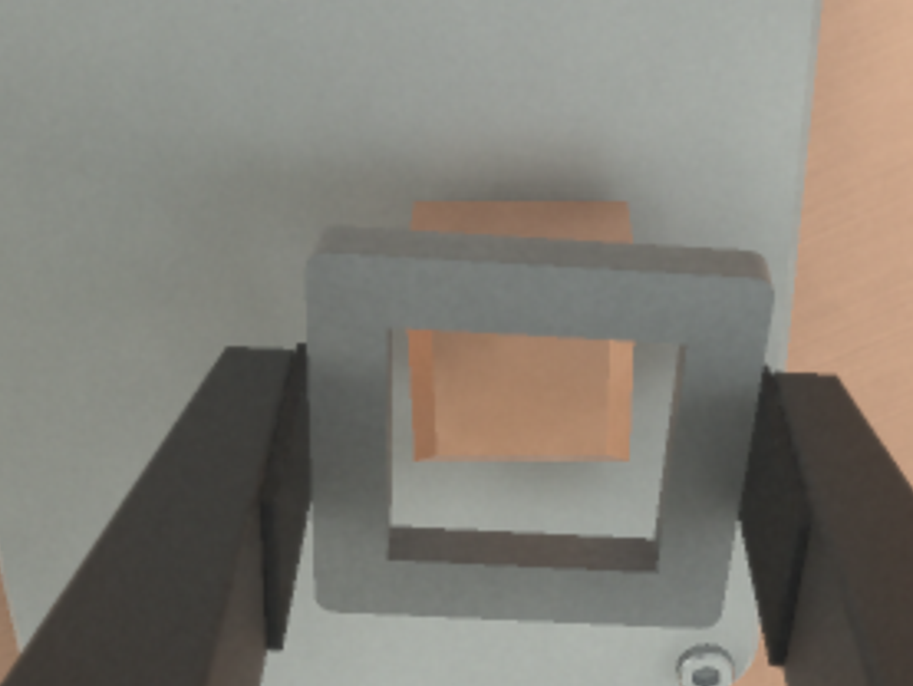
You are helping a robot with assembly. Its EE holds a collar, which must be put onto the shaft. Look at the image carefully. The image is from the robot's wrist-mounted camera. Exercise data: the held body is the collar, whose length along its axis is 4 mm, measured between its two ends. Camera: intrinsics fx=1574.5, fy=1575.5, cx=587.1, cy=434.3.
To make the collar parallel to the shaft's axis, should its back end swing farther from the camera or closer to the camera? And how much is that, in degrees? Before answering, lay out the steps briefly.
If it were straight, the collar would be seen about 33° from end-on
It's seen about 35° from end-on
Its back end leans 35 - 33 = 2° farther from the camera, so its leading end points closer to the camera
So: 2° closer

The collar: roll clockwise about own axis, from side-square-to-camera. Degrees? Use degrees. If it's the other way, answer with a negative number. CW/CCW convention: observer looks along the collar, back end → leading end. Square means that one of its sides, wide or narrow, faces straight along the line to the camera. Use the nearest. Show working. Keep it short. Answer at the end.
Across its leading end, its midline runs from (317, 413) to (740, 435)
Square to the camera, that would run from (317, 419) to (741, 429)
So it's rolled about 2° clockwise
So: 2

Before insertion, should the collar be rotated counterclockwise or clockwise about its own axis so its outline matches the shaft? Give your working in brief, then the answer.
Across its leading end, its midline runs from (317, 413) to (740, 435)
Matched to the shaft, that would run from (317, 423) to (742, 425)
So it's rolled about 3° clockwise
So: counterclockwise

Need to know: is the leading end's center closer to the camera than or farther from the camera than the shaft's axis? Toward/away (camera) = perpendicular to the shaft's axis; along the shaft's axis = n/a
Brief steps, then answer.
Leading end at (530, 424), shaft at (521, 382)
Gap along the axis ≈ 1.0 mm
Pushed straight on, it lands at (530, 417)
Its miss has a component of 35.7 px farther from the camera
Scale that way ≈ 10.8 px/mm
Offset = 35.7 / 10.8 = 3.3 mm
So: farther

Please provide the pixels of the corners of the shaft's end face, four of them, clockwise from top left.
(430, 304), (611, 304), (606, 454), (436, 455)

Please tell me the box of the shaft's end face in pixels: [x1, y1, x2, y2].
[430, 304, 611, 455]

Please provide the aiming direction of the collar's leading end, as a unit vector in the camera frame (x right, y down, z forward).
[-0.02, -0.58, 0.82]

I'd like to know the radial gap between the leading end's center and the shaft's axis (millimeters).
3.4
